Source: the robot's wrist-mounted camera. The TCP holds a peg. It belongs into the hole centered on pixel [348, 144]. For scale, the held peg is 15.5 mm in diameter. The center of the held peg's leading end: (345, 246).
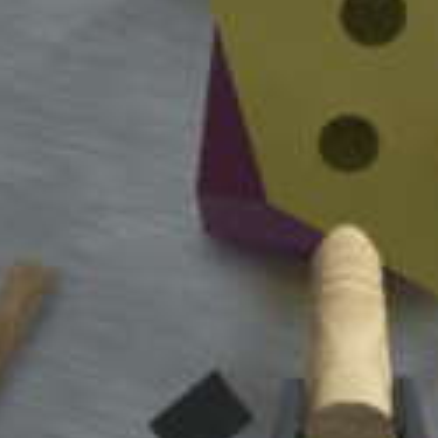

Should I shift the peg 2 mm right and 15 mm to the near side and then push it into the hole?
Yes. It's already straight, so go ahead.
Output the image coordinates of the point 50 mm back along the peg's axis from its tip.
(348, 379)
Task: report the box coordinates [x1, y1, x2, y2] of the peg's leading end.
[322, 226, 368, 266]
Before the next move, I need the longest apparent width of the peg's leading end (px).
46 px
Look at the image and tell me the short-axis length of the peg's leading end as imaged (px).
40 px
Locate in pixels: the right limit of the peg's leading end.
(368, 245)
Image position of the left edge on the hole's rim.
(317, 145)
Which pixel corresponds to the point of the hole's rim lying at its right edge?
(380, 143)
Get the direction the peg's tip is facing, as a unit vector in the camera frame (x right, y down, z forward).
[-0.01, -0.44, 0.90]
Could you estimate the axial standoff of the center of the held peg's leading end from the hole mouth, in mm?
26 mm
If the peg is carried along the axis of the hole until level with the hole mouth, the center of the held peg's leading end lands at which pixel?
(344, 197)
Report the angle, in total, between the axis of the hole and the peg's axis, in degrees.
0.0°
